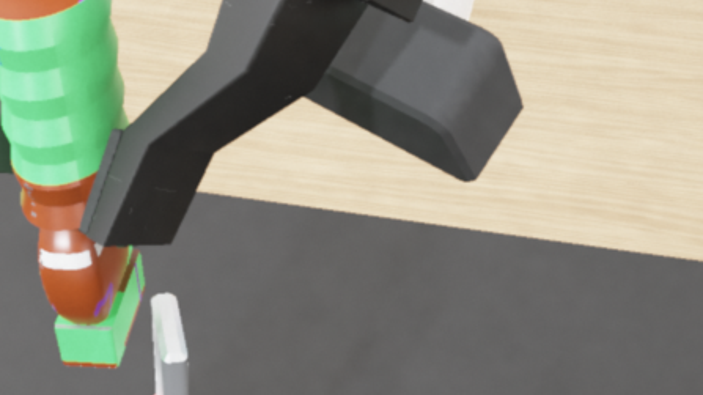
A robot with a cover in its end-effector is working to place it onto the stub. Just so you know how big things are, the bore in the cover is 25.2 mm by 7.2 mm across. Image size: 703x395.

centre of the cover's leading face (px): [106, 324]
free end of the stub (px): [168, 322]
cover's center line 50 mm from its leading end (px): [69, 128]
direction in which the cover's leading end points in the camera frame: [0.03, 0.71, 0.70]
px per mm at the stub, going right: 4.2
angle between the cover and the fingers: 31°
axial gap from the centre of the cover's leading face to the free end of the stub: 1 mm
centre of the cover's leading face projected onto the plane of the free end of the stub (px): [106, 329]
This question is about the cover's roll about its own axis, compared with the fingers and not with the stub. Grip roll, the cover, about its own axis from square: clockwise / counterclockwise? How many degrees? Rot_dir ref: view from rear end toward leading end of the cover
counterclockwise, 31°
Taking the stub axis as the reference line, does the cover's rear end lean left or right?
left
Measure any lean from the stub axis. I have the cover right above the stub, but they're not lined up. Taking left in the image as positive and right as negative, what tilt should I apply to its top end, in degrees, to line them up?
-4°
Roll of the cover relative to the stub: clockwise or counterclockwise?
clockwise
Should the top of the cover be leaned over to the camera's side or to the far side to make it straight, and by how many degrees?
To the camera's side, 4 degrees.
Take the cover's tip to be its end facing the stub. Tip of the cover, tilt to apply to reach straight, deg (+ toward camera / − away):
-4°
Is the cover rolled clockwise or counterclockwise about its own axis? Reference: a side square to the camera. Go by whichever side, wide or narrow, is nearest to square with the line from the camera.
clockwise
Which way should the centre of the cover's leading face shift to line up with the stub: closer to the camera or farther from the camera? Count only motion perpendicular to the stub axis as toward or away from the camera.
farther
